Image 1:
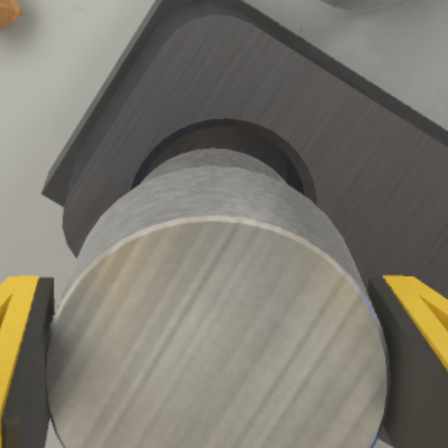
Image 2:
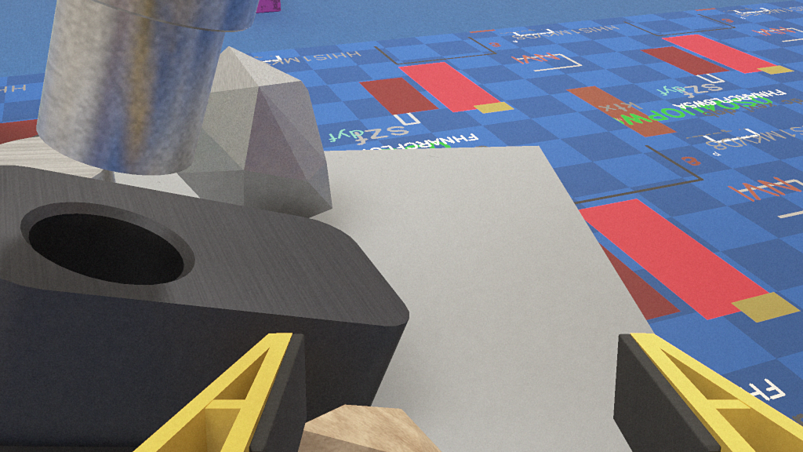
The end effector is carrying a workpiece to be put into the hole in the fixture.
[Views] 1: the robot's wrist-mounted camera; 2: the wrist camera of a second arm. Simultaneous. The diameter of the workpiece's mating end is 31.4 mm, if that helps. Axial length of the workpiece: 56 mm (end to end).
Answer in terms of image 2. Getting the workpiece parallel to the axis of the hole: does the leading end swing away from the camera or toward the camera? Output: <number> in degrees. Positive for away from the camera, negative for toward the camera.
-3
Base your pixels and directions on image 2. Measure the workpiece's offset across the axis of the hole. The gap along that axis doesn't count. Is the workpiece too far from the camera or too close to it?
Too close to the camera, by 1 mm.
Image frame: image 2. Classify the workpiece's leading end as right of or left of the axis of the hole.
left
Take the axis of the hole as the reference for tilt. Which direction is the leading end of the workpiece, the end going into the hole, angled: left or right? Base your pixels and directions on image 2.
right
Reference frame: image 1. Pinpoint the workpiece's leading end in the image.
(213, 236)
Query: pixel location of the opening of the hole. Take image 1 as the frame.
(222, 211)
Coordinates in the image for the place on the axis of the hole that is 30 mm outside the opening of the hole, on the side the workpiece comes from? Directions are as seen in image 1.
(238, 262)
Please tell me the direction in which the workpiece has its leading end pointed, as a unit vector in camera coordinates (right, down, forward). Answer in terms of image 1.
[0.08, -0.21, 0.97]
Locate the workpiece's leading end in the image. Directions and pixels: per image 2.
(118, 141)
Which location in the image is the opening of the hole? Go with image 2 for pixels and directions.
(111, 240)
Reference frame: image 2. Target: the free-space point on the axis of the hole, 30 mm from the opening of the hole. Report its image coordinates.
(147, 116)
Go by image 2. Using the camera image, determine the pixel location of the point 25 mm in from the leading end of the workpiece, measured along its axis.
(142, 26)
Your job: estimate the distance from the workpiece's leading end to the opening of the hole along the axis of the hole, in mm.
23 mm
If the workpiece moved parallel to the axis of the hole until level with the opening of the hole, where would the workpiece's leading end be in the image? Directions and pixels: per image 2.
(91, 237)
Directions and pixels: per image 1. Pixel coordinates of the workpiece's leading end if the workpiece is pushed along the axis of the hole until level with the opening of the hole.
(204, 199)
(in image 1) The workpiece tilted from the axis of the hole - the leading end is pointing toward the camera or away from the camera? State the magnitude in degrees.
away, 1 deg
